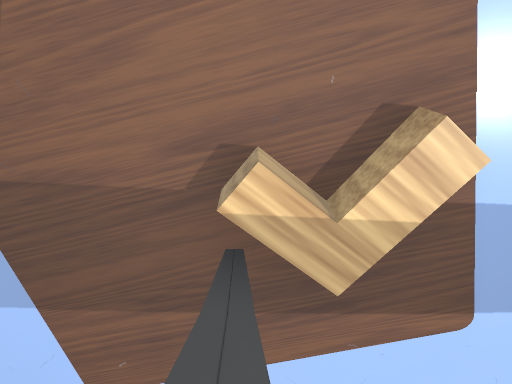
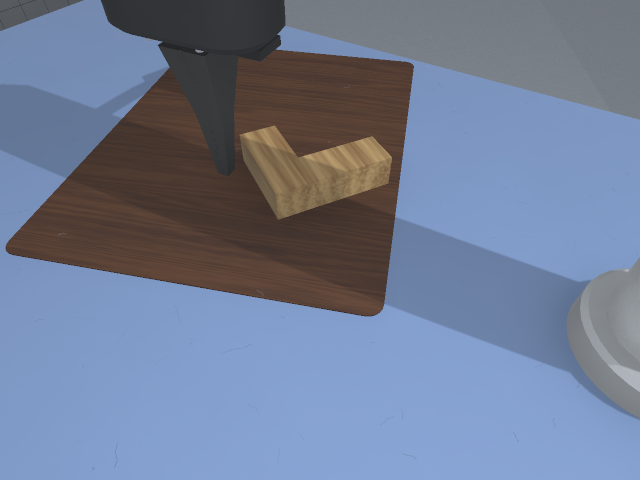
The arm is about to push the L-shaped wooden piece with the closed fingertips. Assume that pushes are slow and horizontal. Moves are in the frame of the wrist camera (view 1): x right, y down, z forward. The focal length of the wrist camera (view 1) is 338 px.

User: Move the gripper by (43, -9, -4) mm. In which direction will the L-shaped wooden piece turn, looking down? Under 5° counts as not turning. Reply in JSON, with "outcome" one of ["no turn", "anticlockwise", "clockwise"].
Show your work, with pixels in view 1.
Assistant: The push goes from (234, 255) to (319, 238).
In view 1, it goes mostly right.
The center of mass is at (343, 204).
The push's line passes below the center of mass.
Pushing right, below the center of mass, turns it counterclockwise.
Answer: {"outcome": "anticlockwise"}
